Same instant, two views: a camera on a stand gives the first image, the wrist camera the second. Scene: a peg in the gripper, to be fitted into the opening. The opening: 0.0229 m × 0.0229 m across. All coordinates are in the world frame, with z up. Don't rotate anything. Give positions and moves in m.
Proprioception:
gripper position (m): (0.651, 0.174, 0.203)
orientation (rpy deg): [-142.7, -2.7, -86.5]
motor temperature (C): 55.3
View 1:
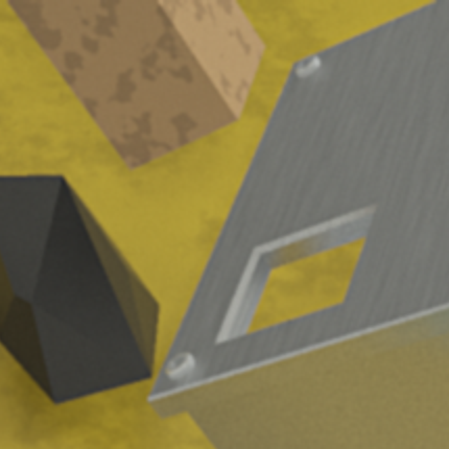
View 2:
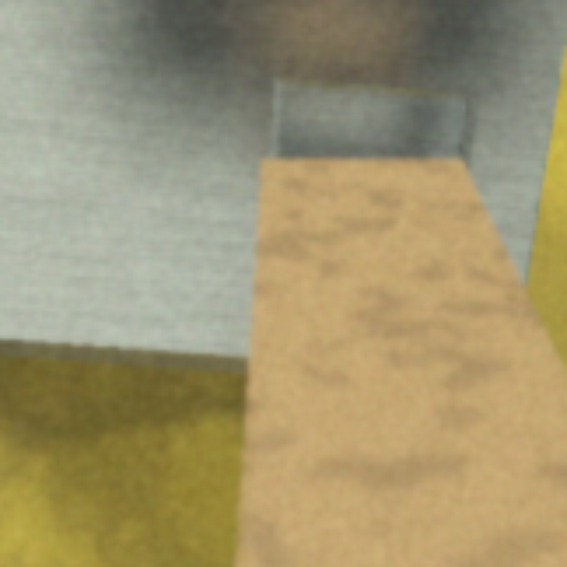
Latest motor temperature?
55.3 C
